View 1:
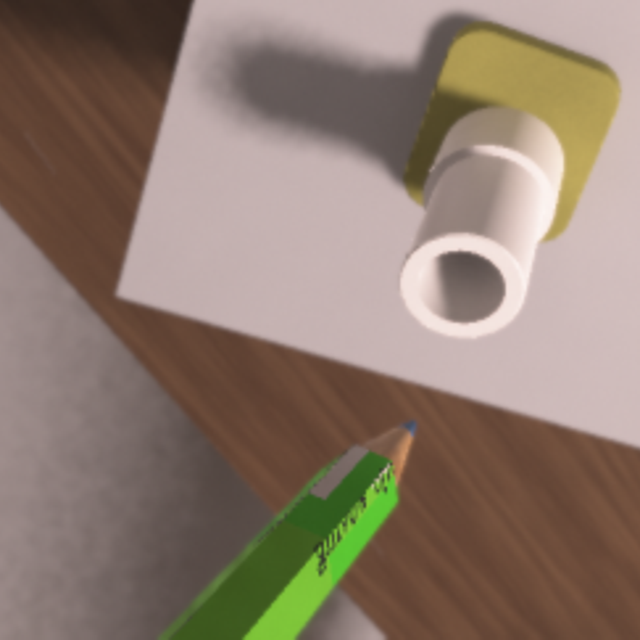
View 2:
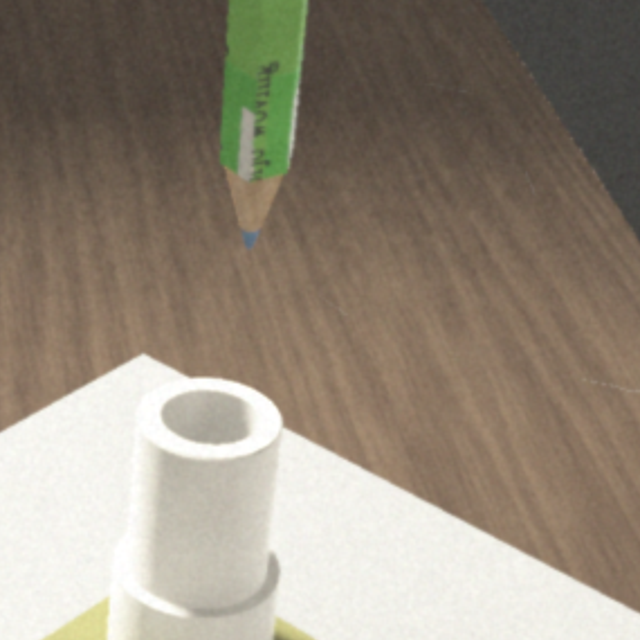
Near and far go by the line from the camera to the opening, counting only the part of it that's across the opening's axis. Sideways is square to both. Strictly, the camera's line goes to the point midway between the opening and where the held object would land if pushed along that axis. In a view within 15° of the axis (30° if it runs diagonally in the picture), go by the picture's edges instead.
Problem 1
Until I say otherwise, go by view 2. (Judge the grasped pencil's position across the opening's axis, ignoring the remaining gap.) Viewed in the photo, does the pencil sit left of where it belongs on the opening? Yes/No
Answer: No
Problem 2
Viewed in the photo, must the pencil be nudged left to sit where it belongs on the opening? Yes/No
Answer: Yes
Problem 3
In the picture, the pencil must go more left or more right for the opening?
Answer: More left
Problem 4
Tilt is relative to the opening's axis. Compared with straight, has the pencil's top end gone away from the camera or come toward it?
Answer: Toward
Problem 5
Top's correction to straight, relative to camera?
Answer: 22° away from the camera.
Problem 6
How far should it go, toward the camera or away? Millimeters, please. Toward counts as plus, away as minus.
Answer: +4 mm
